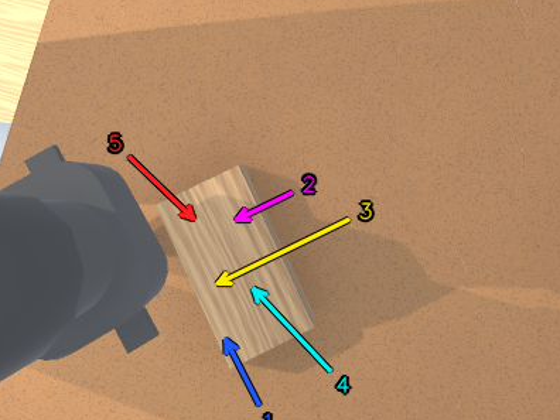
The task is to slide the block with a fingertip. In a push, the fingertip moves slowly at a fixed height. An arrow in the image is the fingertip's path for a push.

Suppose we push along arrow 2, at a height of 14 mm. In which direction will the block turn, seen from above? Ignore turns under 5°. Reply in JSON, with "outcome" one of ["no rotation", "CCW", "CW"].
{"outcome": "CCW"}
